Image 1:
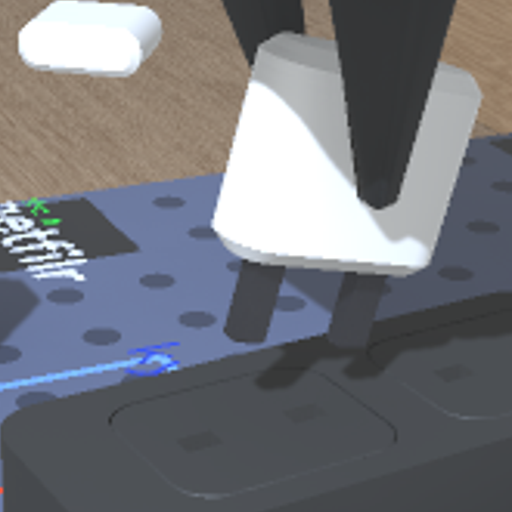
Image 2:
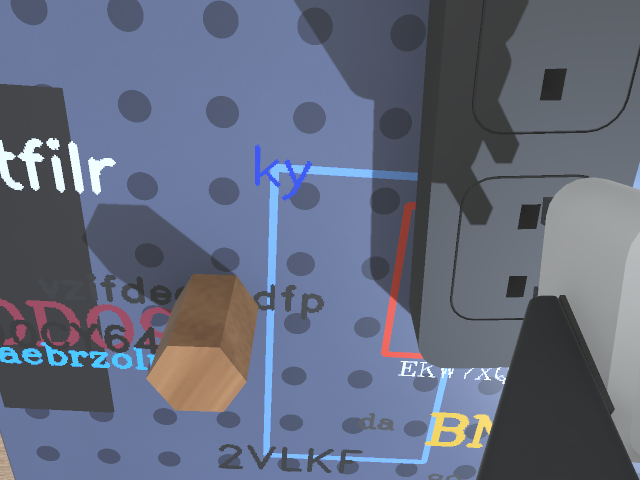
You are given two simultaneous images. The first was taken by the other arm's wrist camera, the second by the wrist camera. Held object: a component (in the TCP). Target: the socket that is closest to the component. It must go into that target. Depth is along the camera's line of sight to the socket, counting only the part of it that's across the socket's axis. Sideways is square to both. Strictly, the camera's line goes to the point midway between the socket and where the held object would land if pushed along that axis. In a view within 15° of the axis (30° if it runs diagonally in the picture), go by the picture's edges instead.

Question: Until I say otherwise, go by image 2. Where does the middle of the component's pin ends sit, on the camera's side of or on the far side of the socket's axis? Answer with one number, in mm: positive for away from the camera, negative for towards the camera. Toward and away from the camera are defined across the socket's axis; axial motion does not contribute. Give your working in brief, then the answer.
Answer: Image 2: leading end at [544, 254], socket at [522, 253]
Image 1: leading end at [295, 342], socket at [253, 427]
Let g be the gap along the axis, d the offset away from image 2's camera, and s the offset to the right in image 2
s ≈ 4.3 mm
In image 2 it looks 2.8 mm out along the axis: 0.59 g + 0.8 d - 0.02 s = 2.8
In image 1 it looks 15.3 mm out along the axis: 0.87 g - 0.45 d - 0.19 s = 15.3
Solving: g = 14.8 mm, d = -7.3 mm
Final answer: -7.3
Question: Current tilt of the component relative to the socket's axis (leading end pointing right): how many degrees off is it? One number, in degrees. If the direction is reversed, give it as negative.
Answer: -9
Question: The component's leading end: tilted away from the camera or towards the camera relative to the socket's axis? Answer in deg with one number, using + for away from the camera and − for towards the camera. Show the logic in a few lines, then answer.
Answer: Leading end at [544, 254]
30 mm back along its center line: [606, 299]
If it were straight, that would be at [598, 335]
The difference has a component of 24.8 px towards the camera
At about 3.95 px/mm, that's 24.8 / 3.95 = 6.3 mm
Its back end leans asin(6.3 / 30) = 12° that way, so its leading end points away from the camera
Final answer: 12
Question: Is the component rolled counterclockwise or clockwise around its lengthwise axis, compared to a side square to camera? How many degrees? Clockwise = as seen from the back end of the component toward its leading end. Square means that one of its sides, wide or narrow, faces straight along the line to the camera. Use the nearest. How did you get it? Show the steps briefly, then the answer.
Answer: Across its leading end, its midline runs from [538, 309] to [551, 196]
Square to the camera, that would run from [506, 300] to [584, 207]
So it's rolled about 35° counterclockwise
Final answer: Counterclockwise, 35 degrees
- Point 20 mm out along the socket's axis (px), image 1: [257, 326]
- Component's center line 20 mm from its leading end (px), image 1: [325, 236]
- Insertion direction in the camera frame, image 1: [-0.03, 0.87, 0.49]
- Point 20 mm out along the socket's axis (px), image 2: [548, 296]
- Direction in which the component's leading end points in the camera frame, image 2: [0.00, -0.26, 0.97]
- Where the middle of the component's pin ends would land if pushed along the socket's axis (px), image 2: [525, 225]
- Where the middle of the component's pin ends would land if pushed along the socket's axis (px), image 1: [291, 414]
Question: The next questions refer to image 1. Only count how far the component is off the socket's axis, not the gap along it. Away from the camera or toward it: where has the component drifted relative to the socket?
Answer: Away from it
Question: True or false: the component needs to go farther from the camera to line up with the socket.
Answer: False
